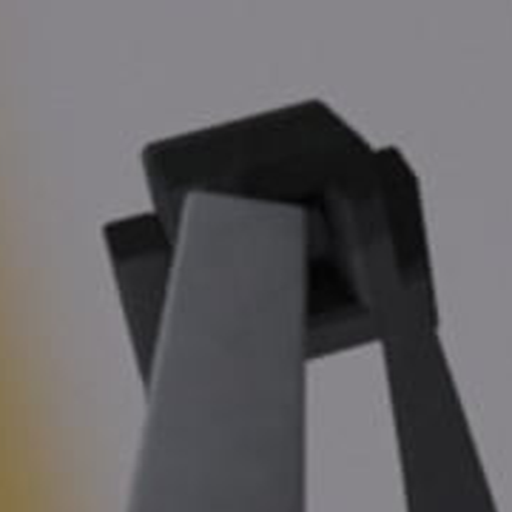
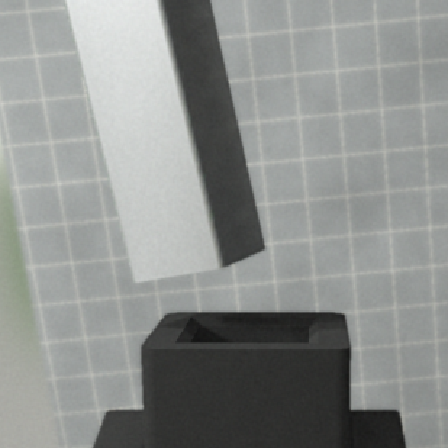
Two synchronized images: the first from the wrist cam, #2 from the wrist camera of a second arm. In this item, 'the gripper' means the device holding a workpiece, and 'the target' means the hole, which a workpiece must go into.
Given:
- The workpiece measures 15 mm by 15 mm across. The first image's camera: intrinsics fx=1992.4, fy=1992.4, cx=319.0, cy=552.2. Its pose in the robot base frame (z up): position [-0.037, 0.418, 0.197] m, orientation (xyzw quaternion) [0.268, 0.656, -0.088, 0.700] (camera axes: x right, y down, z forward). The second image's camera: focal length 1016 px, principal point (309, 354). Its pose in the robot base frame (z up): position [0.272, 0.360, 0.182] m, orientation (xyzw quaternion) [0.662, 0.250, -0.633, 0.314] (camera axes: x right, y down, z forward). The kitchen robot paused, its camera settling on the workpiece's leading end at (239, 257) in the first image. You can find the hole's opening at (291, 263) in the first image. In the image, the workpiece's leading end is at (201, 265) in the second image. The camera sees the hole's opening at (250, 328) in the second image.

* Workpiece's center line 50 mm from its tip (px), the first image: (224, 406)
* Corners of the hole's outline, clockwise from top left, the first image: (216, 220), (337, 187), (363, 305), (245, 338)
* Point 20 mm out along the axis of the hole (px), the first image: (323, 307)
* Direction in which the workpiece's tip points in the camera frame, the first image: [-0.01, -0.44, 0.90]
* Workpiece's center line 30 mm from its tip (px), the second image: (151, 53)
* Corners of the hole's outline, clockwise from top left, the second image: (199, 318), (308, 318), (308, 340), (186, 340)
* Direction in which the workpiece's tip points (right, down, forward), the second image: [0.21, 0.96, 0.20]
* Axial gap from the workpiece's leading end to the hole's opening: 8.2 mm
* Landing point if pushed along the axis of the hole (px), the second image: (202, 321)
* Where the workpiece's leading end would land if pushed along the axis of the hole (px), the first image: (228, 240)
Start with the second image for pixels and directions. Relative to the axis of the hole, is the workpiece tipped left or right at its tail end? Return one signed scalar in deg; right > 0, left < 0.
-12
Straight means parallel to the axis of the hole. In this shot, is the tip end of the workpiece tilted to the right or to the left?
It's tilted to the right.
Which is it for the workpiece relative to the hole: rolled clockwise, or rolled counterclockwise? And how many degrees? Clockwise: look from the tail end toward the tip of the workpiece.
Clockwise, 21°
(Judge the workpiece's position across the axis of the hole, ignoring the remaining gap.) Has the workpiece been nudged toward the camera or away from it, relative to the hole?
Away from it
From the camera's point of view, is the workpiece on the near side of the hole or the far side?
The far side.
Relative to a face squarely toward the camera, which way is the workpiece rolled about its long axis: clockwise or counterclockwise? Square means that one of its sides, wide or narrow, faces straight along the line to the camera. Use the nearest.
Clockwise
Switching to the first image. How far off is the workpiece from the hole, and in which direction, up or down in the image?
3.6 mm up
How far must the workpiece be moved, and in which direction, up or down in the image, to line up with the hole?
3.6 mm down
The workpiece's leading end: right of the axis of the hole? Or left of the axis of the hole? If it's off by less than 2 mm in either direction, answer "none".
Left
